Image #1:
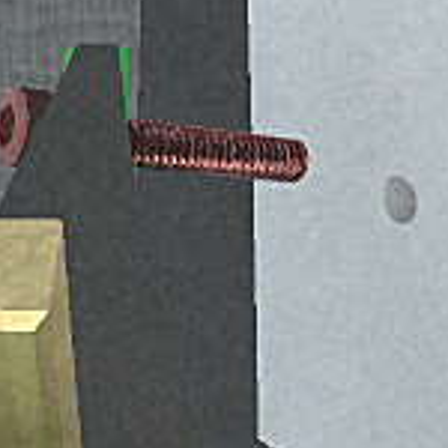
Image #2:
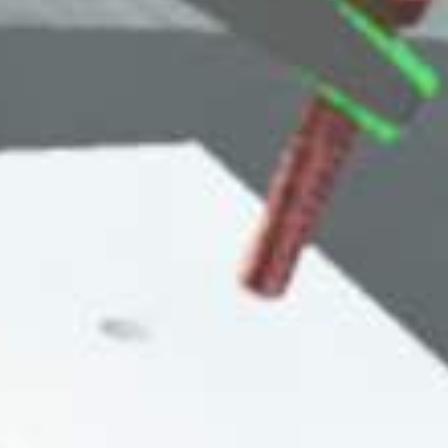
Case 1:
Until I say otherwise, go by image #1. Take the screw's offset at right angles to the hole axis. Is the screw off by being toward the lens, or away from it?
Away from the lens, 11.1 mm.
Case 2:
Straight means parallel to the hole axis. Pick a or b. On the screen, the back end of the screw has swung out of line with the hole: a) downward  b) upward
b
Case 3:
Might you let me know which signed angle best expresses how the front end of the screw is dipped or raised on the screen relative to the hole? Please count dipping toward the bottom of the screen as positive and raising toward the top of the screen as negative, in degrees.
+13°
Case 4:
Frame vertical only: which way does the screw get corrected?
Toward the bottom
